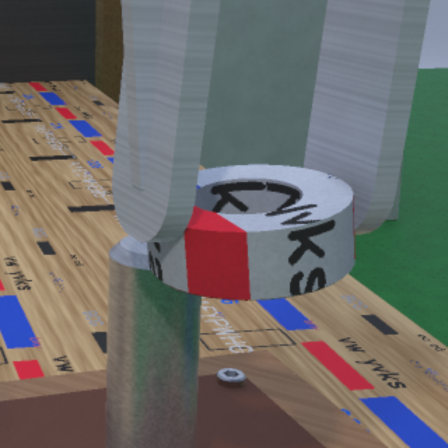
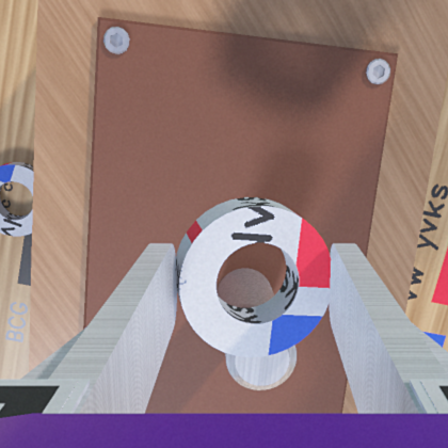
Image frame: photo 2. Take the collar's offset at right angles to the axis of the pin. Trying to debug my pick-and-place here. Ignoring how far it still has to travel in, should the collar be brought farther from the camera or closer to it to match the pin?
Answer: Farther
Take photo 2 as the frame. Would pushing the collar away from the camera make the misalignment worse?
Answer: No
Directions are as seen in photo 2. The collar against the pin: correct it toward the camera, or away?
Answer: away
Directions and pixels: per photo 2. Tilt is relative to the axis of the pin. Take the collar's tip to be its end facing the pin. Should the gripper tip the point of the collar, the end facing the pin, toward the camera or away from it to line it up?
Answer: Away from it
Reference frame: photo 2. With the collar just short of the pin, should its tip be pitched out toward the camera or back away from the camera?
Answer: Back away from the camera
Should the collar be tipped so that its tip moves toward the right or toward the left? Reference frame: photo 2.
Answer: Its tip should move toward the right.
